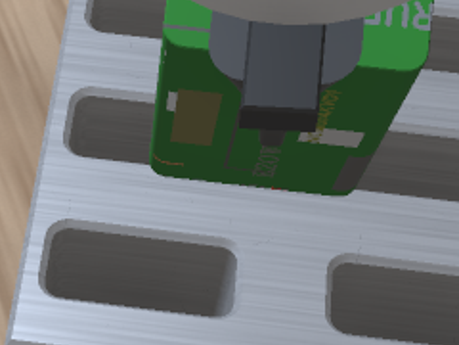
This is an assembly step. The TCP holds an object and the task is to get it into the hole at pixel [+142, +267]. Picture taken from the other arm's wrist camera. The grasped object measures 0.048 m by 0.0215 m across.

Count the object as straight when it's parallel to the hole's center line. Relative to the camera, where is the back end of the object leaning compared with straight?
Toward the camera

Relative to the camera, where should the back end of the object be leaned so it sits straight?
Away from the camera

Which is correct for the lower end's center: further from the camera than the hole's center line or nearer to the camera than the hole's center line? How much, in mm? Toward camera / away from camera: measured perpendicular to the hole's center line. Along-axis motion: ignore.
9.5 mm further

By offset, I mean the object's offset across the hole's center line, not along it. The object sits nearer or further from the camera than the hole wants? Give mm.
Further, 9.5 mm.
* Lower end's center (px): (255, 143)
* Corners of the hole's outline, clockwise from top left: (54, 221), (239, 244), (233, 315), (42, 291)
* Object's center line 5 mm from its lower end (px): (258, 134)
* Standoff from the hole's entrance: 41.5 mm
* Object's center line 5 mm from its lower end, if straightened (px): (259, 128)
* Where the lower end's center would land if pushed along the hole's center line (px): (229, 253)
